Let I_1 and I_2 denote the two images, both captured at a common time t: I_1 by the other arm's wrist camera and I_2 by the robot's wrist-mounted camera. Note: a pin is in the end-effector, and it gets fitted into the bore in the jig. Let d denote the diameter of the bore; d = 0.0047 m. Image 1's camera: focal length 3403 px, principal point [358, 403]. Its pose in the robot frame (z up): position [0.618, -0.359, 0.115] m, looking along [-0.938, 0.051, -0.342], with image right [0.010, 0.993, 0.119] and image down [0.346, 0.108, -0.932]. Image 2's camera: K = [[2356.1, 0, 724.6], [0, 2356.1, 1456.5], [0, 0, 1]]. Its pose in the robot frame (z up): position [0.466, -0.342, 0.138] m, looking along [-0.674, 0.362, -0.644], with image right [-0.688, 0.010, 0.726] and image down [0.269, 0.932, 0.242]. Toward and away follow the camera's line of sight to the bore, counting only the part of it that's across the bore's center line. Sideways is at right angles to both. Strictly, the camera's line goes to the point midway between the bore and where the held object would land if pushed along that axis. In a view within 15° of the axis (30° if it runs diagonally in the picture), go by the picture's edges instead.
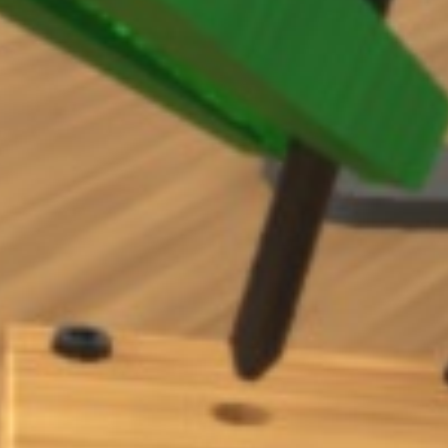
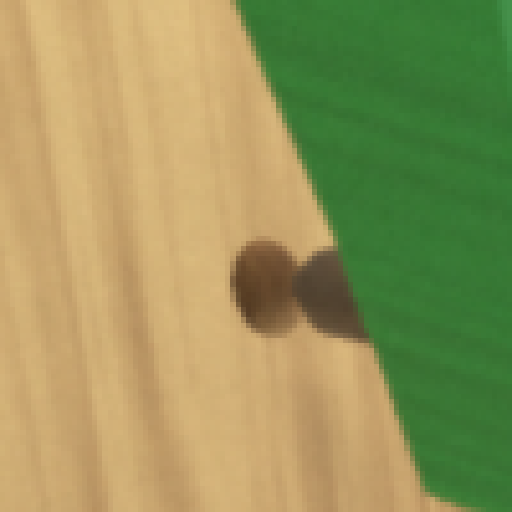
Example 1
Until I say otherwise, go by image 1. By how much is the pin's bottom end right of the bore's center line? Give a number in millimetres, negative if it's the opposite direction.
+0.1
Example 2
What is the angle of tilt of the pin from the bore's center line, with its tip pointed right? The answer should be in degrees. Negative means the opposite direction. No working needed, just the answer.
-10
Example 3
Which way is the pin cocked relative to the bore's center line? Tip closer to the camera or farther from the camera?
Farther
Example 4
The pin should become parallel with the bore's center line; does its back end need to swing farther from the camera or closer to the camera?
Farther
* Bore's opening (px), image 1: [241, 414]
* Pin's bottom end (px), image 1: [246, 376]
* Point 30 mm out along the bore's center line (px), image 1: [286, 16]
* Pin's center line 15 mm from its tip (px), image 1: [303, 191]
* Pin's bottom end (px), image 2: [305, 286]
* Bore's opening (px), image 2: [269, 289]
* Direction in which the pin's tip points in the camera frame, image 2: [-0.66, -0.41, 0.62]
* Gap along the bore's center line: 3.0 mm
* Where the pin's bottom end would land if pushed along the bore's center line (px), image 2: [270, 291]
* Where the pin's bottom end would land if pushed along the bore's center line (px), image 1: [242, 414]
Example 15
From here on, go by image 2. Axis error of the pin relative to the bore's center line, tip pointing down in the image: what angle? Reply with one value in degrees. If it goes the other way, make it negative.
-9
